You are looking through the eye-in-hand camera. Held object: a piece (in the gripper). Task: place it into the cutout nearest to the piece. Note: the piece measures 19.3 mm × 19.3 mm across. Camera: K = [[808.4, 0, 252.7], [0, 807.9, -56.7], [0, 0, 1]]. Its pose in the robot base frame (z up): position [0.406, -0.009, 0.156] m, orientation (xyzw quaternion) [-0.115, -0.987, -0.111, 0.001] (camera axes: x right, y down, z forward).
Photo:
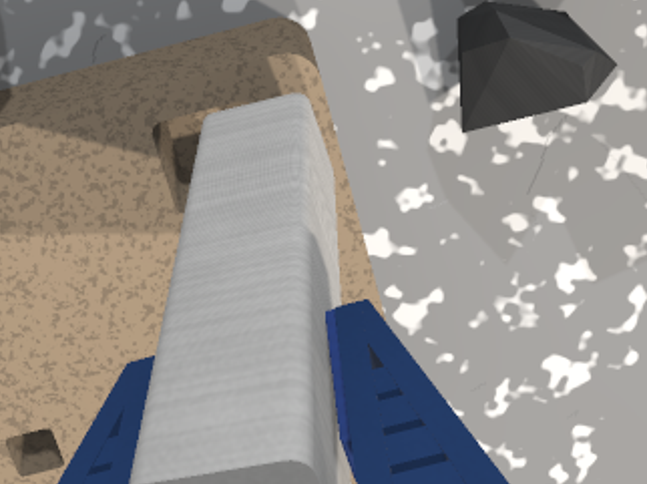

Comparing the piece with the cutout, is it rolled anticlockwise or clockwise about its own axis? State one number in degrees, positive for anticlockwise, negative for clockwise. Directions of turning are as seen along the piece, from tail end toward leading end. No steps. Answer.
3
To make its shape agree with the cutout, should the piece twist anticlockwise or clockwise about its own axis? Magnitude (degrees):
clockwise, 3 deg
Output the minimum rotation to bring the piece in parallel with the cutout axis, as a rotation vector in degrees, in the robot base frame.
[7, -7, 0]
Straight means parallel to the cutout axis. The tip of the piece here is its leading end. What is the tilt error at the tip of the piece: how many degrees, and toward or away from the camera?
9° toward the camera
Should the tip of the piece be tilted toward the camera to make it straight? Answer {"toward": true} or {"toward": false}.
{"toward": false}
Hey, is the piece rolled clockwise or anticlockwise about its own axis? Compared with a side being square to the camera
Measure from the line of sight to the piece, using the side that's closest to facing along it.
anticlockwise
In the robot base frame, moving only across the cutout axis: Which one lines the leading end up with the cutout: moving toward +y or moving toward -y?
+y
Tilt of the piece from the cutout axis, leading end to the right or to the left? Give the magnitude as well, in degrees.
right, 5 deg
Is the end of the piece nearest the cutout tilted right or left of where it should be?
right
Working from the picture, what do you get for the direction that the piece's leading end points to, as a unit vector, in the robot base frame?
[-0.12, -0.13, -0.99]
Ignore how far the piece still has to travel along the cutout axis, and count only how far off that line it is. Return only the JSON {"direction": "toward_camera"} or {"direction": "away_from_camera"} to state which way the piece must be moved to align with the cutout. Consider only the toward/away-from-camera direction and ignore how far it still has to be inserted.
{"direction": "away_from_camera"}
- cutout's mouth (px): x=214, y=158
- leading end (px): x=268, y=149
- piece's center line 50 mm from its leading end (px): x=251, y=402
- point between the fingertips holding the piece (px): x=253, y=350
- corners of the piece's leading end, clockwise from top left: x=199, y=116, x=306, y=90, x=337, y=180, x=233, y=204
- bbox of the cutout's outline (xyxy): [148, 97, 279, 217]
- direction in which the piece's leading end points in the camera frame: [0.06, -0.36, 0.93]
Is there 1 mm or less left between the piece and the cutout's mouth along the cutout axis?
no
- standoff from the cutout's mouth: 8.5 mm
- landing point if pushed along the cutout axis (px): x=266, y=127
